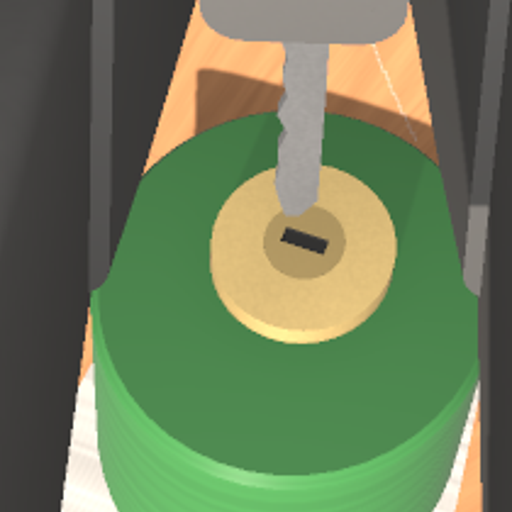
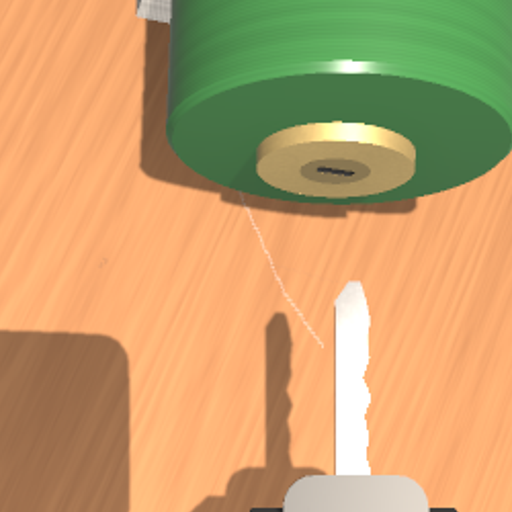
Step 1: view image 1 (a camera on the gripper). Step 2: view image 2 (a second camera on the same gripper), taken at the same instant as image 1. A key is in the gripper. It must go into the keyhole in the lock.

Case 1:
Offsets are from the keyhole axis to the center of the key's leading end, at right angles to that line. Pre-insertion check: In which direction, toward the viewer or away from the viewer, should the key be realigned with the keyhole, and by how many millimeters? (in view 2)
Away from the viewer, 10.3 mm

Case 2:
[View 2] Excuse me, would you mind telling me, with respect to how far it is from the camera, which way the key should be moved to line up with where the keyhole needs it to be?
Farther from the camera

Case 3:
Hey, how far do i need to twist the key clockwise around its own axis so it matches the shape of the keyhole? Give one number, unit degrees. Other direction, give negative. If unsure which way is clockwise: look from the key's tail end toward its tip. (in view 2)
18.1

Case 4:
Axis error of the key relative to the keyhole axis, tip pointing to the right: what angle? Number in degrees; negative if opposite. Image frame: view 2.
-1.8

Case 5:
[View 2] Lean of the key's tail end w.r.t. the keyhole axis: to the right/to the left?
right

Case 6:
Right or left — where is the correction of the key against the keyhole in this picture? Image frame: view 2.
Left

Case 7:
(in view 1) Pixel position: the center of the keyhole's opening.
(304, 240)

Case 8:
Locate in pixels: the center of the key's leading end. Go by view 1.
(292, 209)

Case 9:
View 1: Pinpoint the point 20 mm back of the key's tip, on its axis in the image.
(299, 98)

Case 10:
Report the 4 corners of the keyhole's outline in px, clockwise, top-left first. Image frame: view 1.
(286, 226), (329, 240), (323, 255), (280, 240)

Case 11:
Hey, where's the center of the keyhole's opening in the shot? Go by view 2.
(335, 171)

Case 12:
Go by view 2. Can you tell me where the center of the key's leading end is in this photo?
(353, 282)

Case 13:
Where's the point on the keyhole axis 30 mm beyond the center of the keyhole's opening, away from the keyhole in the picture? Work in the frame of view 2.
(330, 345)

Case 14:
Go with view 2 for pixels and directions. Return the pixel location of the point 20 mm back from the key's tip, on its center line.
(354, 409)

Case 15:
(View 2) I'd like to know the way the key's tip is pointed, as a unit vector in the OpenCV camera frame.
[0.00, -1.00, 0.05]

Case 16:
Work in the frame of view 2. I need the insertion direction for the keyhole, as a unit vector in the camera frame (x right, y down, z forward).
[0.03, -1.00, 0.06]

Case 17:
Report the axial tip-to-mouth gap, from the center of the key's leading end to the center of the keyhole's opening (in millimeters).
21.6 mm

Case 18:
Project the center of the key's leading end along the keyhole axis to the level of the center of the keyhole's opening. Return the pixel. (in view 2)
(357, 148)

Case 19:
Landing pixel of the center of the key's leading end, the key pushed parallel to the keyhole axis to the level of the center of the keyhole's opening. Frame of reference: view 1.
(281, 309)
